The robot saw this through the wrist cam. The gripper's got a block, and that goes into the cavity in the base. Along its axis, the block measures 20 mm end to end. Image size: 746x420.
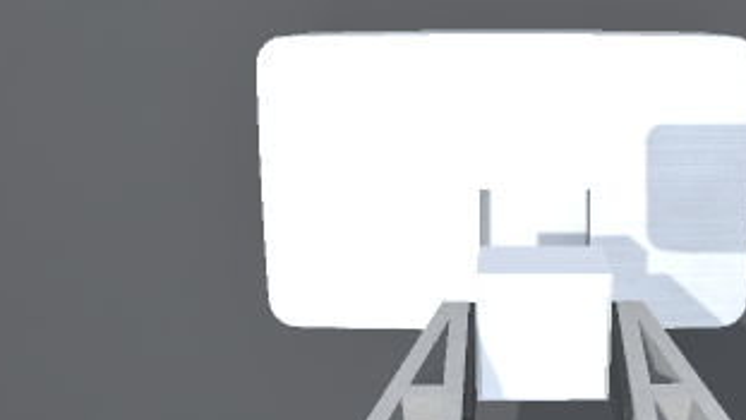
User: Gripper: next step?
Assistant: It's lined up and straight, so slide it straight in.
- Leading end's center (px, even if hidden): x=539, y=302
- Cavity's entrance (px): x=534, y=243
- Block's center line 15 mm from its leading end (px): x=542, y=330
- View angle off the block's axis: 19°
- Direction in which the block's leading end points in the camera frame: [0.00, -0.18, 0.98]
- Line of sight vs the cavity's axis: 15°
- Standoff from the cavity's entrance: 41 mm
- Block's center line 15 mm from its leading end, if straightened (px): x=542, y=330
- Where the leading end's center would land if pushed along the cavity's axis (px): x=534, y=245
